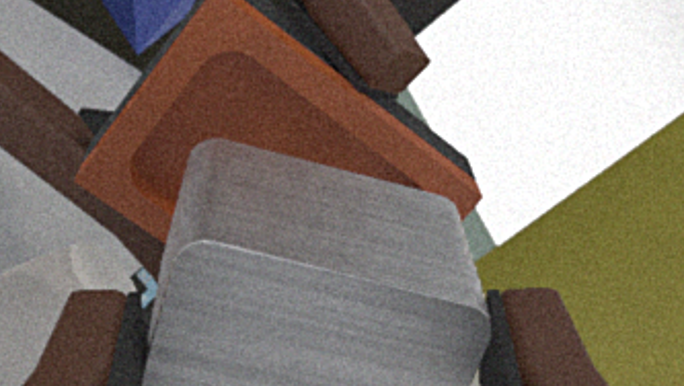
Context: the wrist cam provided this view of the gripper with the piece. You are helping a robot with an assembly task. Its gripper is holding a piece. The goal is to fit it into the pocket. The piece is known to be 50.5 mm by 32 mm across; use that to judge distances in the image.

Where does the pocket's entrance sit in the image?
(280, 189)

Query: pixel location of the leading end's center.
(308, 243)

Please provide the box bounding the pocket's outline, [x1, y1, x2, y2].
[115, 35, 442, 325]

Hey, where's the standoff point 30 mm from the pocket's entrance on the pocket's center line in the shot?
(279, 256)

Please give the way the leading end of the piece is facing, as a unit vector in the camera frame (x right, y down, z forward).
[-0.02, -0.51, 0.86]

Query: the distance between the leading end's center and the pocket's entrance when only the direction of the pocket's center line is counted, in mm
18

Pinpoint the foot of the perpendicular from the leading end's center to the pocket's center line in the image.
(279, 227)

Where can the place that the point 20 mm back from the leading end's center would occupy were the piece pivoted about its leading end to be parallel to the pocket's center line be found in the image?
(310, 294)

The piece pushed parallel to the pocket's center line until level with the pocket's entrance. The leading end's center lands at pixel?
(307, 205)

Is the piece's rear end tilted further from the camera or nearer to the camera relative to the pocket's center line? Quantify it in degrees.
3 degrees further

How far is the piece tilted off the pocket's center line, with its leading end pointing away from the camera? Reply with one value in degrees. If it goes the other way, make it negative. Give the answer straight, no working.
-3

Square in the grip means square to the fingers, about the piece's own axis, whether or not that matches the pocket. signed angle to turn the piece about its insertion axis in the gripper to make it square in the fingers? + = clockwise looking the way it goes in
-17°

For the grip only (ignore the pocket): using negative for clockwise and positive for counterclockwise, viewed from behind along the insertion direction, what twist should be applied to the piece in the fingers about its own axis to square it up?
17°

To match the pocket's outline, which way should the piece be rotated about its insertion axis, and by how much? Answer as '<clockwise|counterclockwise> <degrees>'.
clockwise 22

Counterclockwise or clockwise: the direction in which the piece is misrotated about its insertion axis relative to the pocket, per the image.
counterclockwise

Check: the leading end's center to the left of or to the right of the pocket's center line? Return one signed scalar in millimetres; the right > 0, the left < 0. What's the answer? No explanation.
5

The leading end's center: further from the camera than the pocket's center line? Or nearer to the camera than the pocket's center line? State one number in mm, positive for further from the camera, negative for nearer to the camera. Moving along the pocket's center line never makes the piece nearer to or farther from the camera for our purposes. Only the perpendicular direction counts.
3

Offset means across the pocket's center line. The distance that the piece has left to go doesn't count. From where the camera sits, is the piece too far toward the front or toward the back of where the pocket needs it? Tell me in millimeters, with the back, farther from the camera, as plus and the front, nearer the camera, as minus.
+3 mm

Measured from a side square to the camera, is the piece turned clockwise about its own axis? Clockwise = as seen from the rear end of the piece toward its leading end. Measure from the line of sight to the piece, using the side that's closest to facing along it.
yes
